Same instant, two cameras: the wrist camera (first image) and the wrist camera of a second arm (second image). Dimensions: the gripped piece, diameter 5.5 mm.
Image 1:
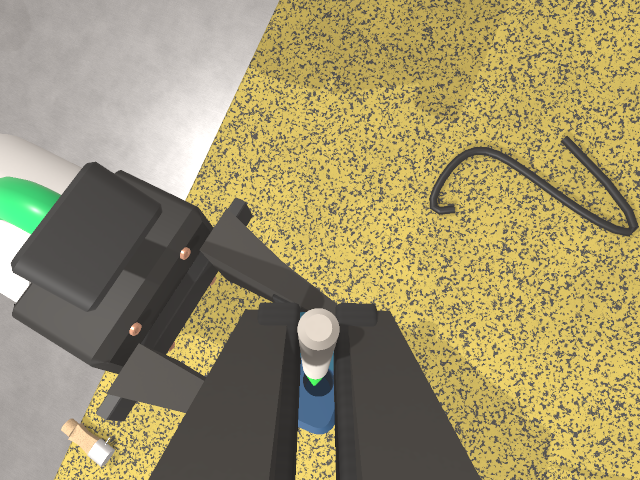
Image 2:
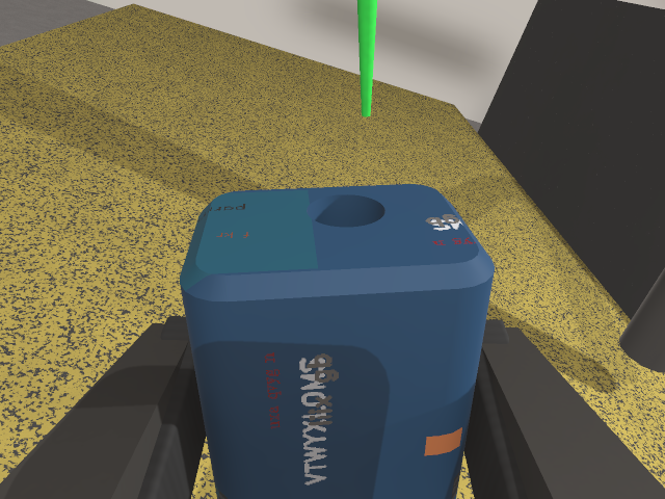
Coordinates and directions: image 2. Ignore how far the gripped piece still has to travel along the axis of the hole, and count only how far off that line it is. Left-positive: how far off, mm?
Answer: -2.4 mm
